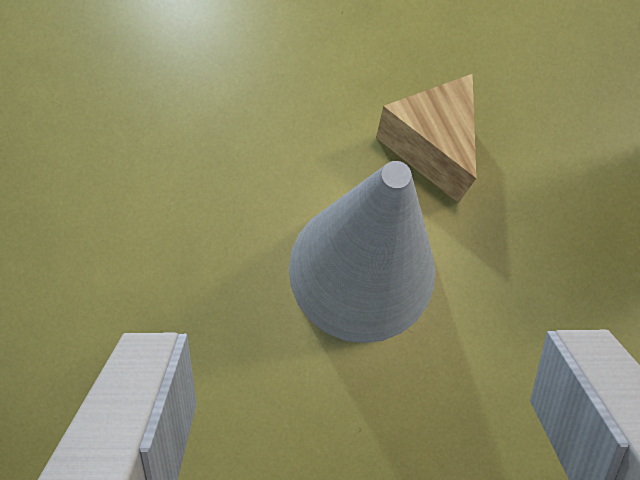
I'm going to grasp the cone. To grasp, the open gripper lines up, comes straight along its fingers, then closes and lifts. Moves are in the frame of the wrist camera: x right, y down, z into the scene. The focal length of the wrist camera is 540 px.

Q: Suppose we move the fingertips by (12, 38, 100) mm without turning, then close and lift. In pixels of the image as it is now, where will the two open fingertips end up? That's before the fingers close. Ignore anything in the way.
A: (288, 409) and (460, 407)

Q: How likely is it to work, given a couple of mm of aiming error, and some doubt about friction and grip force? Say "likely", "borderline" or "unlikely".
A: unlikely

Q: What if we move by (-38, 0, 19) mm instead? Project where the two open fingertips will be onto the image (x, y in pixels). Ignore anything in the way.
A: (36, 348) and (326, 345)

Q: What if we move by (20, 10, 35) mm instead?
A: (306, 376) and (560, 374)

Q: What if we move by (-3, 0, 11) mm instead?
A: (187, 356) and (498, 354)
